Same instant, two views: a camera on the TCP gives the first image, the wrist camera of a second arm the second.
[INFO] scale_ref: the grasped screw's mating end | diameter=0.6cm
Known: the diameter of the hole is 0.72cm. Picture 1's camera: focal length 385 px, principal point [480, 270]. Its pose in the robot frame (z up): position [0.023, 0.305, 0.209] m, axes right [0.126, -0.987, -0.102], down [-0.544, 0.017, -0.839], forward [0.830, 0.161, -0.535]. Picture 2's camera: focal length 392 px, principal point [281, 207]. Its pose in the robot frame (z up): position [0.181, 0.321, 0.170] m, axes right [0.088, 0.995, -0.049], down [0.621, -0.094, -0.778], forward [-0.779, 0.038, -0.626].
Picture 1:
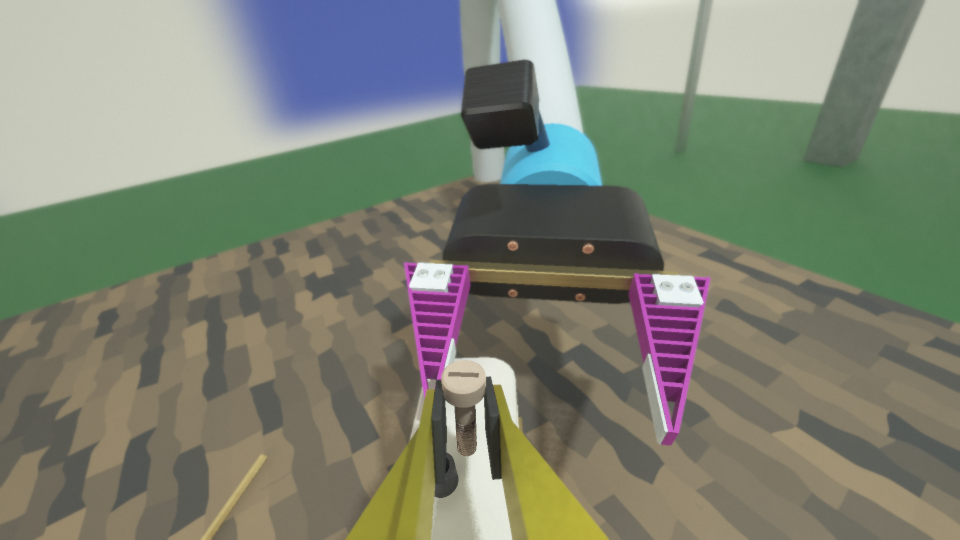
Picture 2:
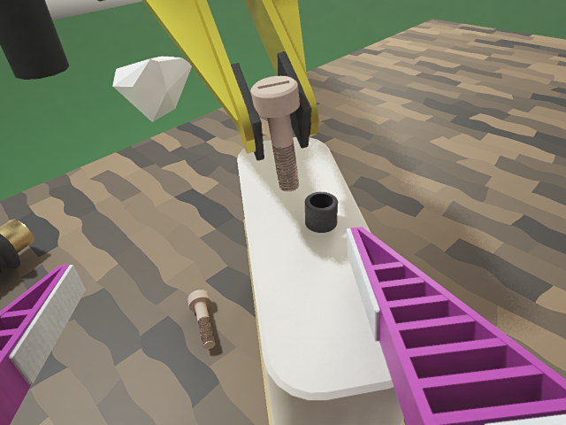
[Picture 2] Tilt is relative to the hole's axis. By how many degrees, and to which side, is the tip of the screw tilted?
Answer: 5° to the right

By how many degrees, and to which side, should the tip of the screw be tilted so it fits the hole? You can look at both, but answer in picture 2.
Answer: 5° to the left

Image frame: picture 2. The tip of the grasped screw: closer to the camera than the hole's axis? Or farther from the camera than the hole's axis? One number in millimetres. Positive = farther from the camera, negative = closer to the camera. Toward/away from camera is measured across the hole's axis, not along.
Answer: -2.9

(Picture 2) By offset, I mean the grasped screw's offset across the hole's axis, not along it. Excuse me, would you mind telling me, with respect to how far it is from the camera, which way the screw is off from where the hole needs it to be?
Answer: Too near the camera

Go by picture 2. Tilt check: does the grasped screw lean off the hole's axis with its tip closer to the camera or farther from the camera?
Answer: farther

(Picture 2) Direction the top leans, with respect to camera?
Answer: Toward the camera.
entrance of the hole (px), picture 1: [438, 465]
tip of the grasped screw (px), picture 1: [467, 447]
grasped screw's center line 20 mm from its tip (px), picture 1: [464, 402]
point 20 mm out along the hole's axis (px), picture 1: [426, 425]
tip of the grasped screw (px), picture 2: [289, 186]
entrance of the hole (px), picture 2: [321, 200]
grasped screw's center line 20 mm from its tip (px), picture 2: [279, 124]
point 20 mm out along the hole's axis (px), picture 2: [322, 143]
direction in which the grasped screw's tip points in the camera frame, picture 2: [0.13, 0.75, 0.65]
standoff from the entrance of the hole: 7.8 mm
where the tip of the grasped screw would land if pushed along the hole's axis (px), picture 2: [290, 207]
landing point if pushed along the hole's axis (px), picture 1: [470, 462]
